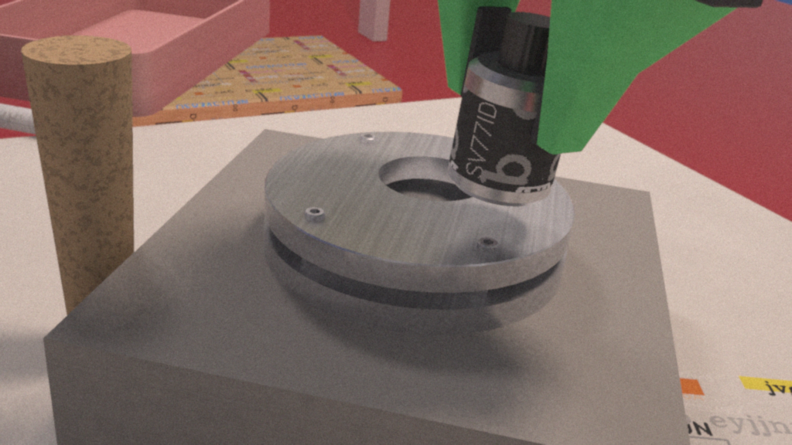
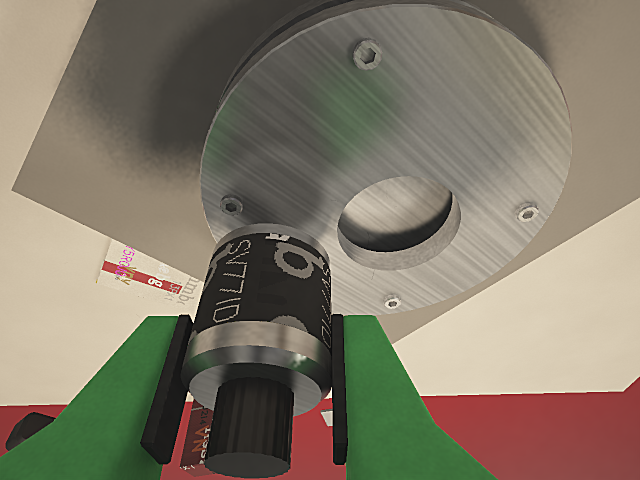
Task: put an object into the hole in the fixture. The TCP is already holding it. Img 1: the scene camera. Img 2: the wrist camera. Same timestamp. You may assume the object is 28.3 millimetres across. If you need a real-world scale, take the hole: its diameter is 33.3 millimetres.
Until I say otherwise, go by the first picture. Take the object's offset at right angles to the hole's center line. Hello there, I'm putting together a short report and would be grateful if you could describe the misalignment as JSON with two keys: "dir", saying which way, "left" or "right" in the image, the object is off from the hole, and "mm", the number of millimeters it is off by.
{"dir": "right", "mm": 19}
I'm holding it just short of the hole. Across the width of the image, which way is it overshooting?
To the right.
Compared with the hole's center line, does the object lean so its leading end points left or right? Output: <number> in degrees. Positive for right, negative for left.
-4
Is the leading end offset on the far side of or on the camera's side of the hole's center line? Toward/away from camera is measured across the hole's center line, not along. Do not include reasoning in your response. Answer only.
camera's side
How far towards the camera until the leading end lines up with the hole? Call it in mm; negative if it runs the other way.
-27
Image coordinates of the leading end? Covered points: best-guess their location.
(497, 185)
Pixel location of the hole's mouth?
(432, 177)
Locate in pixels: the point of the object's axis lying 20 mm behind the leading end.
(513, 116)
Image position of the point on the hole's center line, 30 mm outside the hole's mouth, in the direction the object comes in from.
(443, 83)
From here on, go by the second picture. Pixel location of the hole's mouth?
(398, 228)
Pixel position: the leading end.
(272, 260)
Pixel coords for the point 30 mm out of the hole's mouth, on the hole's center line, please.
(423, 318)
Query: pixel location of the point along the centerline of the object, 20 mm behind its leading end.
(263, 331)
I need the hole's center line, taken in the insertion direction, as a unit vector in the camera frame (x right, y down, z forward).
[-0.04, -0.67, 0.74]
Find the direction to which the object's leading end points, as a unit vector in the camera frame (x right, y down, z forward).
[0.01, -0.71, 0.71]
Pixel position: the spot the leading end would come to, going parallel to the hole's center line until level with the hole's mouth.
(274, 227)
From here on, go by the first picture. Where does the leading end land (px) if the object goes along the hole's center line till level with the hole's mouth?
(491, 225)
